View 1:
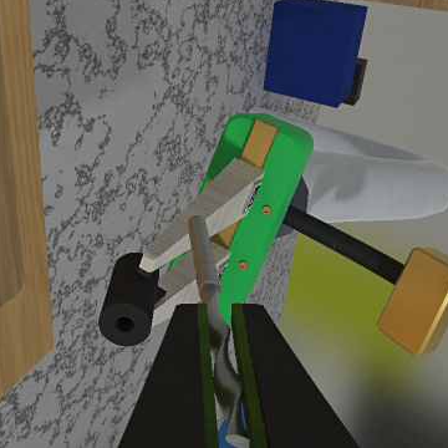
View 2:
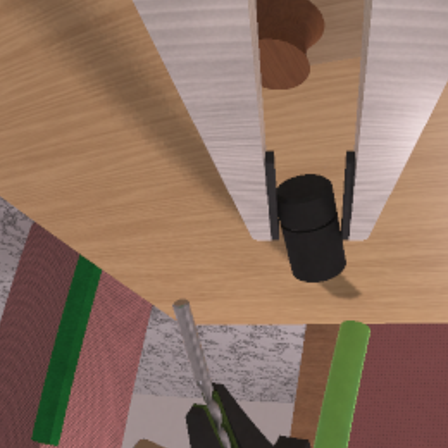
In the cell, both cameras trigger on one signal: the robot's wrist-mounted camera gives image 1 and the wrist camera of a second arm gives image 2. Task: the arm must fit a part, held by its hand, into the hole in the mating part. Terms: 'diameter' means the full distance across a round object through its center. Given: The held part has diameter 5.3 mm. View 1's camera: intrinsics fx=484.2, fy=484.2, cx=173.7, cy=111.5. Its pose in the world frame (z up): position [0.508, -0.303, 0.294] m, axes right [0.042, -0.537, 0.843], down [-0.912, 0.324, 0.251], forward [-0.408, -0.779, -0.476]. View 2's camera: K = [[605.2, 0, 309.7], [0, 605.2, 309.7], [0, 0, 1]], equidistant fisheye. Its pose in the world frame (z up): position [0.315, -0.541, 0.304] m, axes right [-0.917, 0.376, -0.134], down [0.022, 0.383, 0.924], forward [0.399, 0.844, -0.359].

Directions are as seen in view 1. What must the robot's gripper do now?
Swing the part's rear end 7° left, pivoting on its leading end. Shift the part 16.4 mm left and 40.5 mm away from the camera. Then guide it straight in.
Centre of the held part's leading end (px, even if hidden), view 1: x=196, y=222
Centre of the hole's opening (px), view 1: x=124, y=325
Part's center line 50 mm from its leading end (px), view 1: x=224, y=366
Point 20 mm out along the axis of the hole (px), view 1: x=112, y=378
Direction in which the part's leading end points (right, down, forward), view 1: [-0.06, -0.32, 0.94]
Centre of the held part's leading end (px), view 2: x=180, y=302
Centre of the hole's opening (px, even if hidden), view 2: x=319, y=266
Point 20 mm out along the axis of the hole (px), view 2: x=329, y=316
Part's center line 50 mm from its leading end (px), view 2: x=216, y=424
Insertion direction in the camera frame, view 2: [-0.18, -0.77, -0.61]
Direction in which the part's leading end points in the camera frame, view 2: [-0.14, -0.85, -0.51]
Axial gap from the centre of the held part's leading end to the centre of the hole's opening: 0.4 mm
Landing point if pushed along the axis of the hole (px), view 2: x=180, y=301
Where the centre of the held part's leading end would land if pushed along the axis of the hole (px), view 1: x=196, y=221
